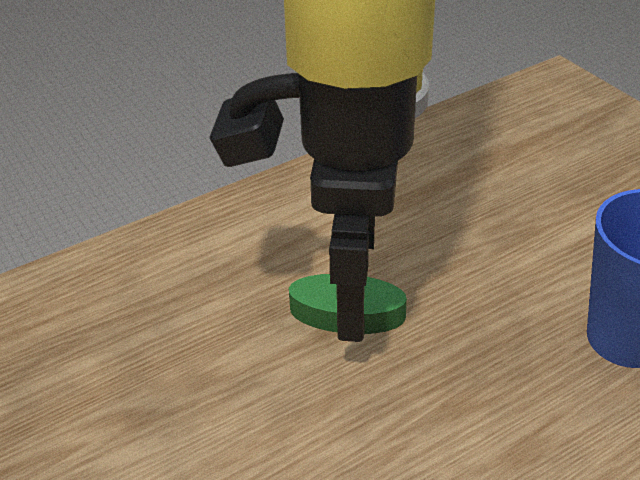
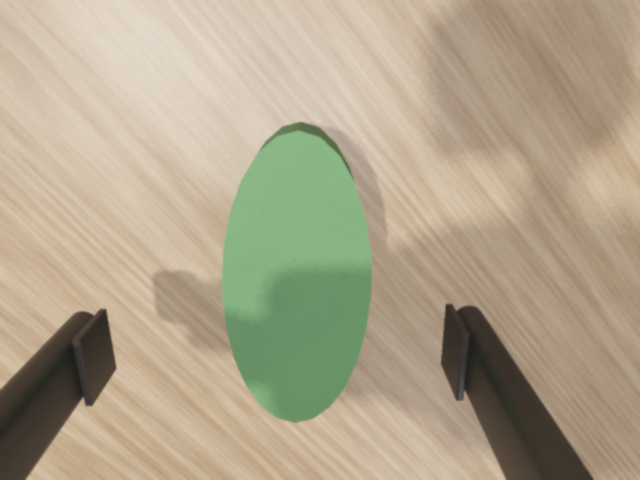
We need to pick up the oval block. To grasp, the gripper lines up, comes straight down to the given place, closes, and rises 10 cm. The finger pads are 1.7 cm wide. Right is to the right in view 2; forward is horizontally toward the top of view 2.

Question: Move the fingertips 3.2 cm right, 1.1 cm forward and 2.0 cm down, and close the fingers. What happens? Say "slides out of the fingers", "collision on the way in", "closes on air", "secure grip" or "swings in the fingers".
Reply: collision on the way in

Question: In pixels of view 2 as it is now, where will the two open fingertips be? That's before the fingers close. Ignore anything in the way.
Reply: (251, 265) and (542, 261)

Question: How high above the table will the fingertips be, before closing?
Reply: 0.9 cm
